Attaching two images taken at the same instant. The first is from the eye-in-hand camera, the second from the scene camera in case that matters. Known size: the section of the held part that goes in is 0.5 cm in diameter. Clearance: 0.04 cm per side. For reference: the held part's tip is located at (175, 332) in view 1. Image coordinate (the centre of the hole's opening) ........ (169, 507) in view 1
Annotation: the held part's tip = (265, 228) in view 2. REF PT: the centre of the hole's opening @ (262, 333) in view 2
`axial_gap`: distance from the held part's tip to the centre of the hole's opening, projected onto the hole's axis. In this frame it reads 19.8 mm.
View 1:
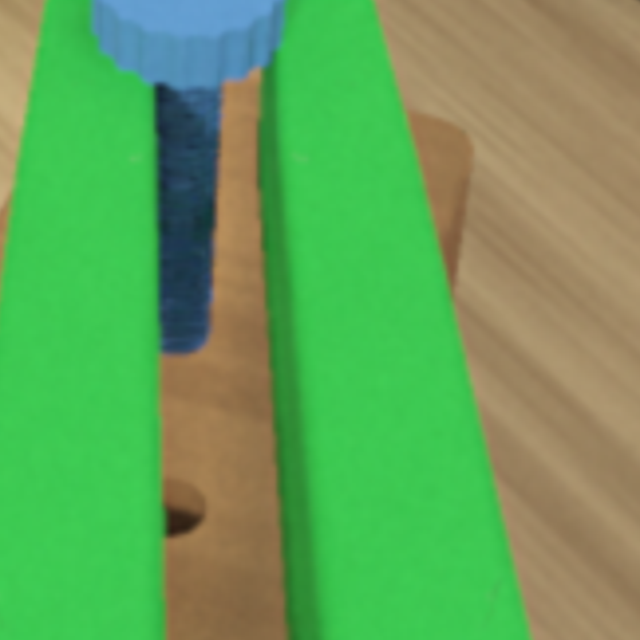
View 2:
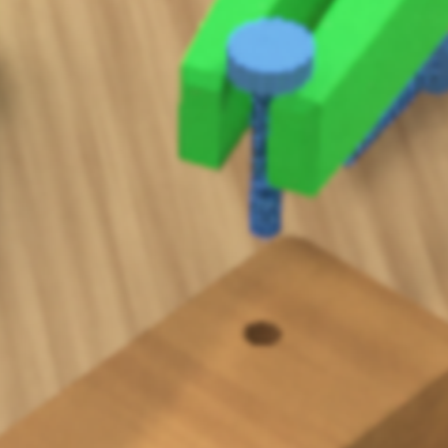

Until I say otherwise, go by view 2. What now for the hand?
It's lined up and straight, so guide it straight in.

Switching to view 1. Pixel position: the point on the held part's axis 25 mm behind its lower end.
(186, 66)

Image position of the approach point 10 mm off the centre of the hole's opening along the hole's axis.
(171, 421)

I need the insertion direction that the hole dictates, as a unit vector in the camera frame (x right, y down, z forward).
[0.00, 0.76, 0.66]

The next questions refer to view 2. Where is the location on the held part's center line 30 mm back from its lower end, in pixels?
(270, 59)

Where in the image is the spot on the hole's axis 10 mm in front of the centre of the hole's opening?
(264, 281)

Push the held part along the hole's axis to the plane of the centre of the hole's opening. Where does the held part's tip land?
(261, 332)

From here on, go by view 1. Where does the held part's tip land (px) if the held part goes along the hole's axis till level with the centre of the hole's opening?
(171, 509)
